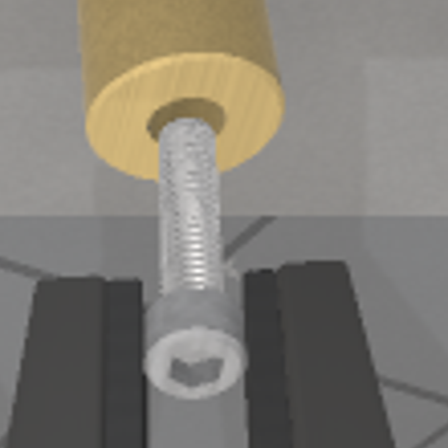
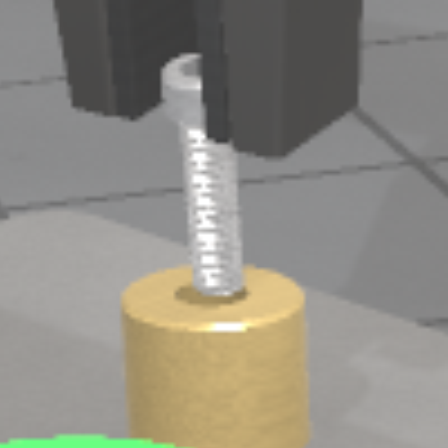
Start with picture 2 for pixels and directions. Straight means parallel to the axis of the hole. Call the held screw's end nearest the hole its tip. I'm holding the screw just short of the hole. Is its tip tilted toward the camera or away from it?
Away from the camera.
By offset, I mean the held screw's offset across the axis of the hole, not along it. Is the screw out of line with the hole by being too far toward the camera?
No
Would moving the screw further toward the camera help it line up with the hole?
Yes
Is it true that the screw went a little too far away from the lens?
Yes
